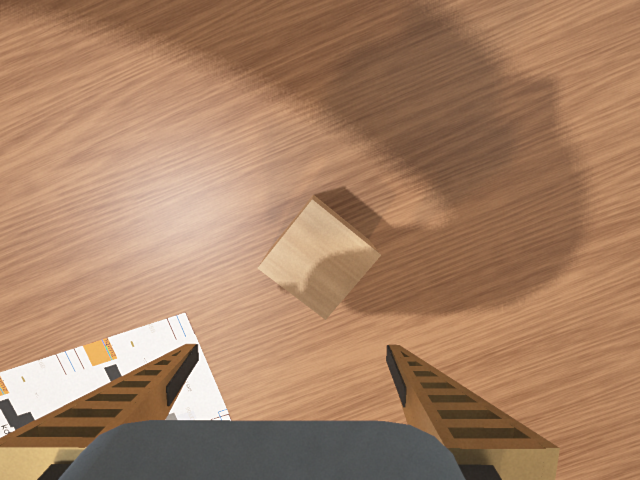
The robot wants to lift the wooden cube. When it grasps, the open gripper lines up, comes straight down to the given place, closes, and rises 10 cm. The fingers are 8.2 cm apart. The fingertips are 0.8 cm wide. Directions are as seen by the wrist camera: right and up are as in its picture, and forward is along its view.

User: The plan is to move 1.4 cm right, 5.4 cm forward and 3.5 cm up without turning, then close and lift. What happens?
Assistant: It's held firmly, and lifts cleanly.

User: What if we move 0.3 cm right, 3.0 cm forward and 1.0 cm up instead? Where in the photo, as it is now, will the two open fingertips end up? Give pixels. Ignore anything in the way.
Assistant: (223, 314) and (380, 315)

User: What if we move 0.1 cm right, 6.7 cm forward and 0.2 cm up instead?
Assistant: (237, 314) and (368, 315)
